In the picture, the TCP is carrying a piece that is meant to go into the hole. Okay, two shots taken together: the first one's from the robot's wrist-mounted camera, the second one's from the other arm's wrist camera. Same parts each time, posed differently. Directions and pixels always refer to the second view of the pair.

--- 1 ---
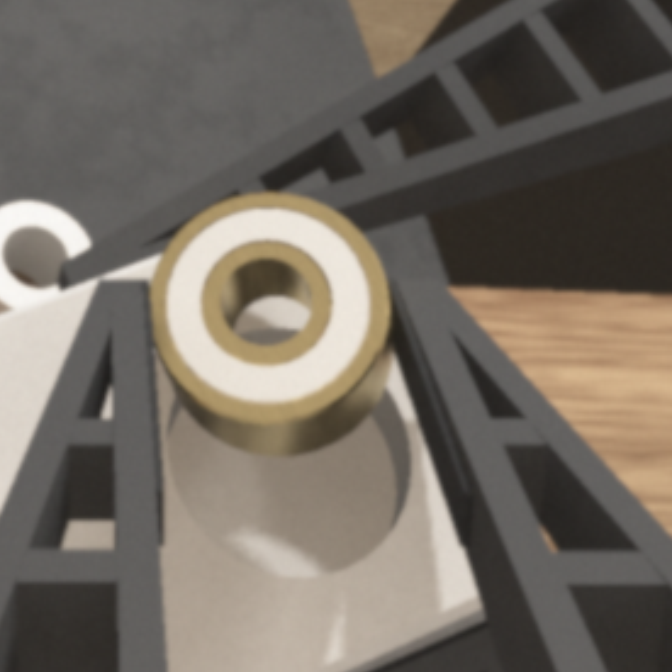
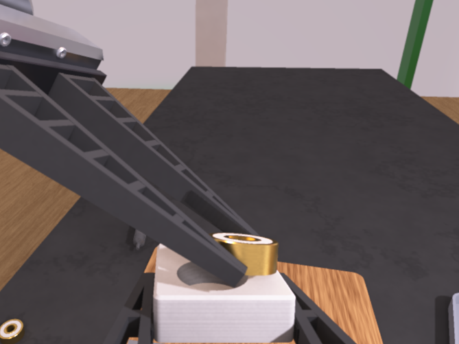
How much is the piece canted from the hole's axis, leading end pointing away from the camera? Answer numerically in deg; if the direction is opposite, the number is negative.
-11.3
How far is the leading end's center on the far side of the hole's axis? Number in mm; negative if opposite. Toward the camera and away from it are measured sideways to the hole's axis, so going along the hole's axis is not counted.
-1.3
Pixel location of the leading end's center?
(240, 266)
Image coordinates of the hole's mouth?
(212, 273)
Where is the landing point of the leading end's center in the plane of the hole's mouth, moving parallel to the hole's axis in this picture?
(239, 277)
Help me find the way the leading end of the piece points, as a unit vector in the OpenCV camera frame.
[-0.08, 1.00, -0.05]

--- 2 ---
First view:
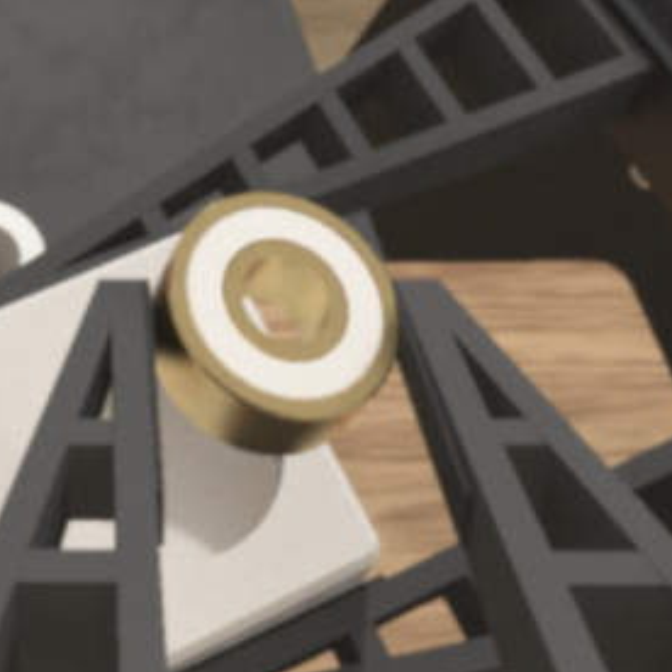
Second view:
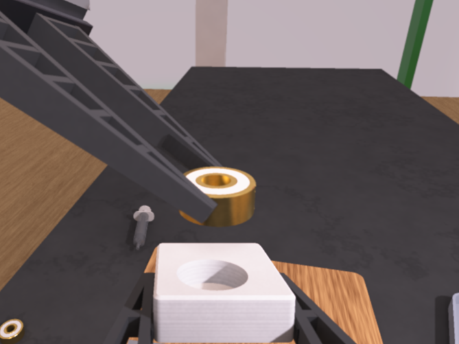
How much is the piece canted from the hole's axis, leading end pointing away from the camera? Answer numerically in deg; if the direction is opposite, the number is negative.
12.3
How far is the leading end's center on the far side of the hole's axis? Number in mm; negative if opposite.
-8.3
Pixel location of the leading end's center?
(215, 207)
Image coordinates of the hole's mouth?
(212, 273)
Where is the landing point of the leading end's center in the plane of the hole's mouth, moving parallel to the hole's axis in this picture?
(214, 284)
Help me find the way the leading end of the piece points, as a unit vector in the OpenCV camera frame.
[0.03, 0.94, 0.34]
